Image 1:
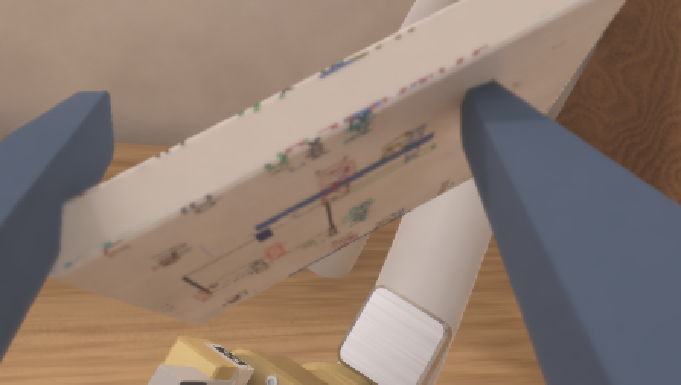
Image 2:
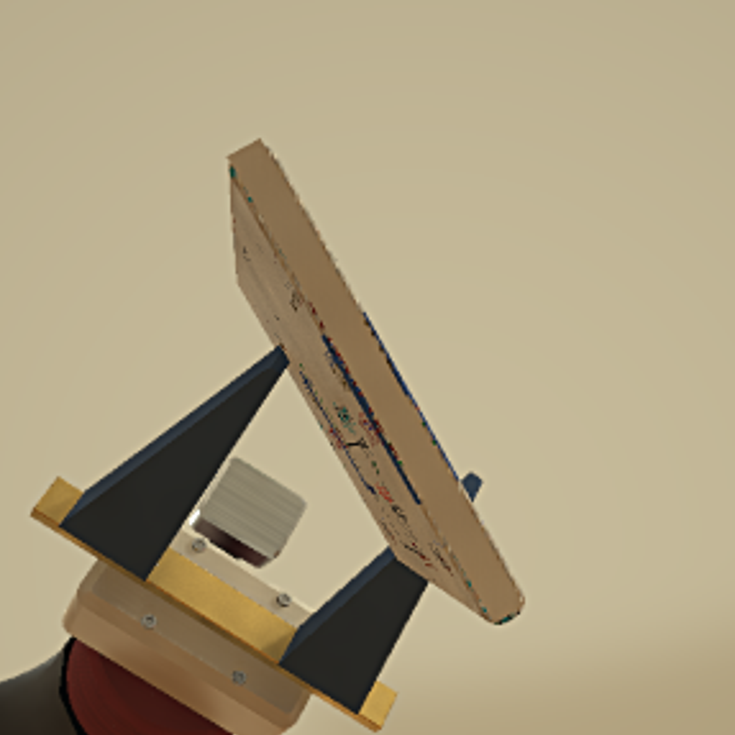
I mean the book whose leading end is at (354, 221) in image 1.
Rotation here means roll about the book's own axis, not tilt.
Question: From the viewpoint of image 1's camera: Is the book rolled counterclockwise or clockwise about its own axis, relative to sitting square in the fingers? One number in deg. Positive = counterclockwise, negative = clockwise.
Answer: +26
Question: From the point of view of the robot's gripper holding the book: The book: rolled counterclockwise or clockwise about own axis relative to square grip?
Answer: Counterclockwise
